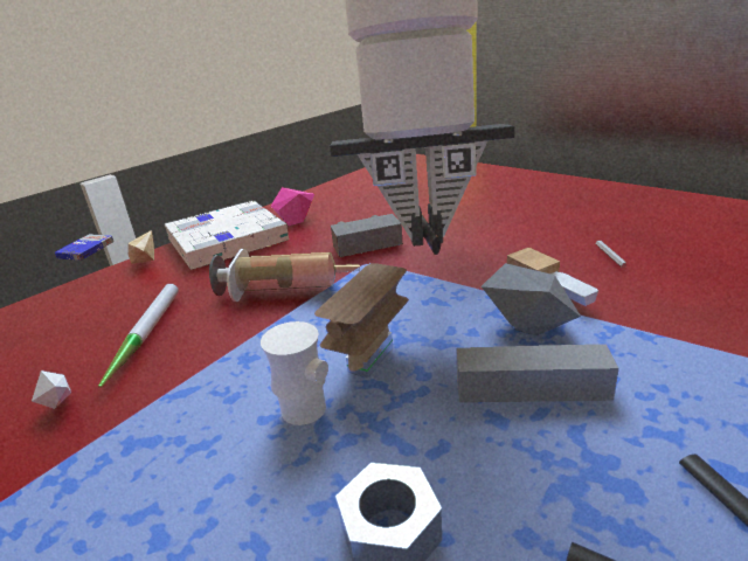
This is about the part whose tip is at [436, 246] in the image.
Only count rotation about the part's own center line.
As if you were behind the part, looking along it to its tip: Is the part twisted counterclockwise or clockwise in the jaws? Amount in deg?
Counterclockwise, 7°
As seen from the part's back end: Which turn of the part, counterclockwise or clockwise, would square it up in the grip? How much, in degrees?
Clockwise, 7°
